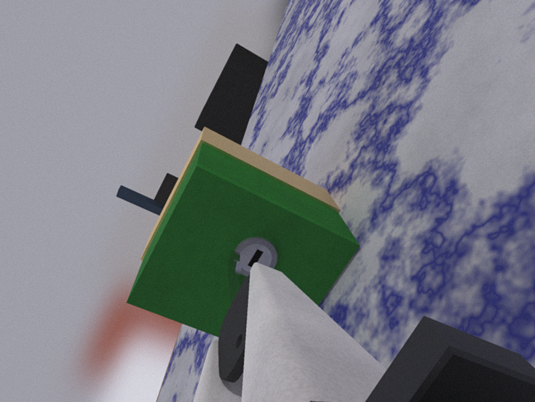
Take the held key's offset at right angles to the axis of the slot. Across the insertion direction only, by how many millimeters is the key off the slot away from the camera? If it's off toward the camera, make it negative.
-3.3 mm

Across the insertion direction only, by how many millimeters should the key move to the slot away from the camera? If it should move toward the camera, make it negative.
+3.3 mm

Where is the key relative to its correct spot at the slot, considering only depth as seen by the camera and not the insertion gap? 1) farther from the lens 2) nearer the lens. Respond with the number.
2

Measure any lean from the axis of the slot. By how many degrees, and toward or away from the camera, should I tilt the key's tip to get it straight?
2.6 degrees, toward the camera.

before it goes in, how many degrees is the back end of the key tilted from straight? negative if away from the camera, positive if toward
+2.6°

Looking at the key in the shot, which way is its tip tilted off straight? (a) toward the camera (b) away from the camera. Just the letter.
b

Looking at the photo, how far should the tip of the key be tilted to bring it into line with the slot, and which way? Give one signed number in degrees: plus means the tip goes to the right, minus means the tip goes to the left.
2.5°

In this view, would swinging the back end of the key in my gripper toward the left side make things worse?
No

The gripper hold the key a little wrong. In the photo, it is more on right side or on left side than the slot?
Left side

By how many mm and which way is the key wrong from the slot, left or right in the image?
8.8 mm left

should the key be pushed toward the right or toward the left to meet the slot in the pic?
toward the right
